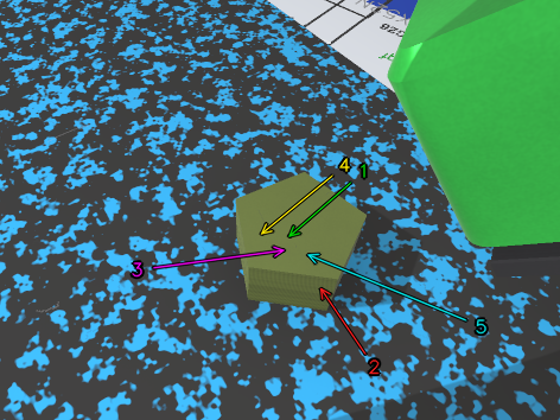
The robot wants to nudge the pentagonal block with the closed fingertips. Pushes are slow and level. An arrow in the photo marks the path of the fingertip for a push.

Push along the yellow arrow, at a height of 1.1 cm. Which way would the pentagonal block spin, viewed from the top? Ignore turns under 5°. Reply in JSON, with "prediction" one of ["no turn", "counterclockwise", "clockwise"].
{"prediction": "counterclockwise"}
